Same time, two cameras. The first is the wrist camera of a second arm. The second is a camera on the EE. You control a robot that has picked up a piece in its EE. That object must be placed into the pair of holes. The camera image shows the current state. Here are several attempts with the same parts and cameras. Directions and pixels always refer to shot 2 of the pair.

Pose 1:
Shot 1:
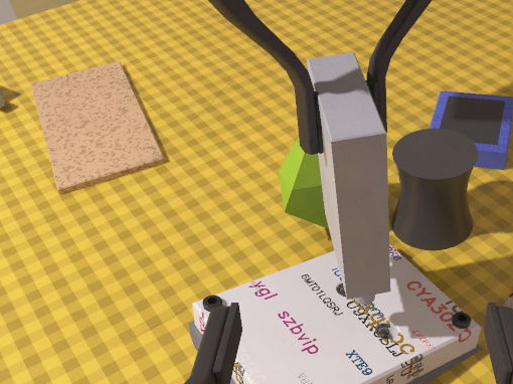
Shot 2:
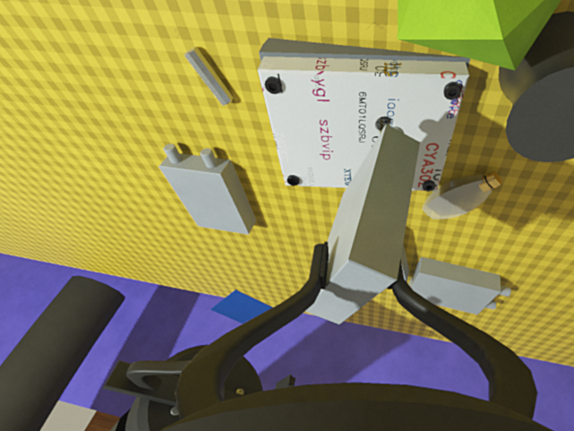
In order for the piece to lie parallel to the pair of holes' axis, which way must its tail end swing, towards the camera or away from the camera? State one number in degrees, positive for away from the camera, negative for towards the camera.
1

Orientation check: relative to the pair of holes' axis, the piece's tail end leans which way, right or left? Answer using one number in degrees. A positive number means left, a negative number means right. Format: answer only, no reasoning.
9

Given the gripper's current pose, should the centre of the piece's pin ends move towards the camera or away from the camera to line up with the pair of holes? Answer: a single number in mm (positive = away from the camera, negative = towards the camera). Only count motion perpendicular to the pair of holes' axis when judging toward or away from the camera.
6.7

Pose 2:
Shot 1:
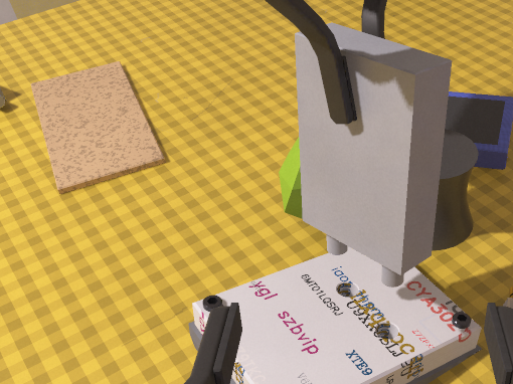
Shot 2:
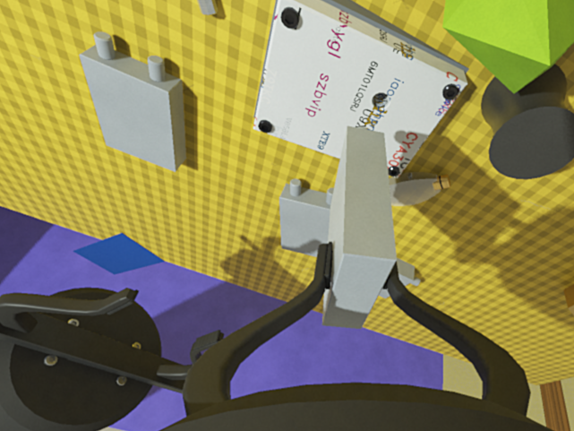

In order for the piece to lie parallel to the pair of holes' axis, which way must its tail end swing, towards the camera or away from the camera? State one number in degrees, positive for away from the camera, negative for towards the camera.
5

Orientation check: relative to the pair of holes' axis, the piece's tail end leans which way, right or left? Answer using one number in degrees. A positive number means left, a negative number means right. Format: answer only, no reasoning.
-2

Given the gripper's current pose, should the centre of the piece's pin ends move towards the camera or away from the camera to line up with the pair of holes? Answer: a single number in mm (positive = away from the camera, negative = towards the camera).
-0.3
